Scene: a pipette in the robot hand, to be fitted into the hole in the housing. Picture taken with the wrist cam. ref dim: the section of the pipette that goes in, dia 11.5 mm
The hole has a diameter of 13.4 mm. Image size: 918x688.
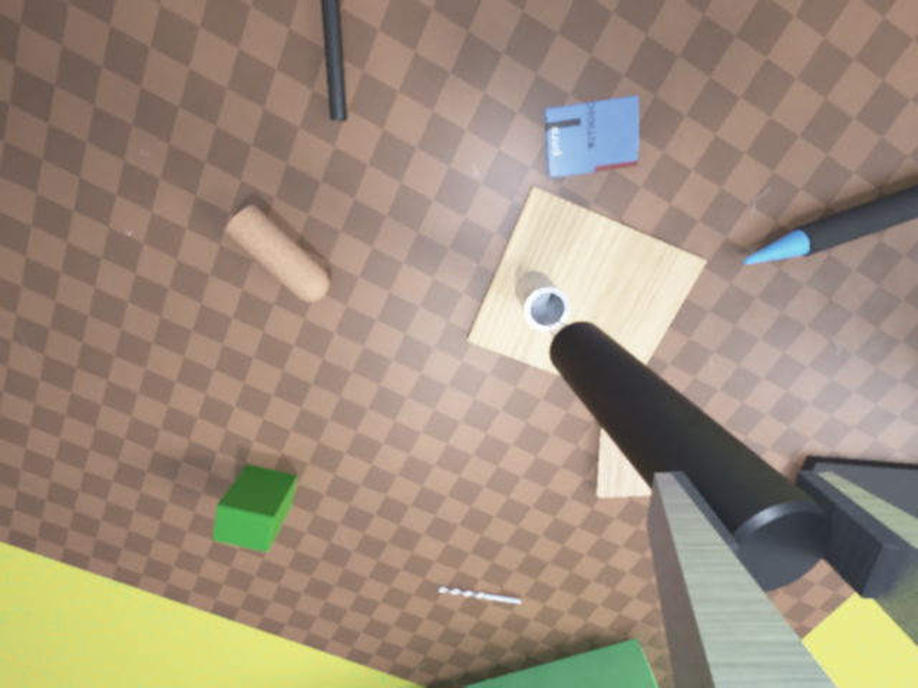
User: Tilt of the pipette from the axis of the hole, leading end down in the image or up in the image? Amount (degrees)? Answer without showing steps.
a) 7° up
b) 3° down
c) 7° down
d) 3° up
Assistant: d
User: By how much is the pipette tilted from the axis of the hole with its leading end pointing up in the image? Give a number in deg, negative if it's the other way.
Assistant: +3
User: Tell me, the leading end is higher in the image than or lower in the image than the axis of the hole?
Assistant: lower
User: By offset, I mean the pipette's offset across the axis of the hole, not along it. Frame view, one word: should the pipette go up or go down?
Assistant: up
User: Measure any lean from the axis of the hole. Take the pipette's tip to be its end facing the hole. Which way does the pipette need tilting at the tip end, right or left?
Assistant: Right
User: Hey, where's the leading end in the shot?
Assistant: (546, 317)
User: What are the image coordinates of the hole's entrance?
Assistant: (547, 309)
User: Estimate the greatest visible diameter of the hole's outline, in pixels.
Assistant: 37 px
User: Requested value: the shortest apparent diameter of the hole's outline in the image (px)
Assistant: 34 px
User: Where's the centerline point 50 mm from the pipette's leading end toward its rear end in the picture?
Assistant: (608, 379)
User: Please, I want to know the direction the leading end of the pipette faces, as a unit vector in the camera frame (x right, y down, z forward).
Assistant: [-0.15, -0.39, 0.91]
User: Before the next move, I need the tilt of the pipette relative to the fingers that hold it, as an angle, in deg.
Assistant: 9°
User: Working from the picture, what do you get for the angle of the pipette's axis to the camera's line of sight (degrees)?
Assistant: 28°
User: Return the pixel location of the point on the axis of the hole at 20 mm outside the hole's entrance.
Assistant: (558, 326)
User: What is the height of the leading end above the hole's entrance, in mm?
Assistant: 0.3 mm
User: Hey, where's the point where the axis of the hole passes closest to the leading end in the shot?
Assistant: (547, 309)
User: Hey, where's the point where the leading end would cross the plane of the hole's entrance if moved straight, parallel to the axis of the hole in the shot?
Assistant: (546, 317)
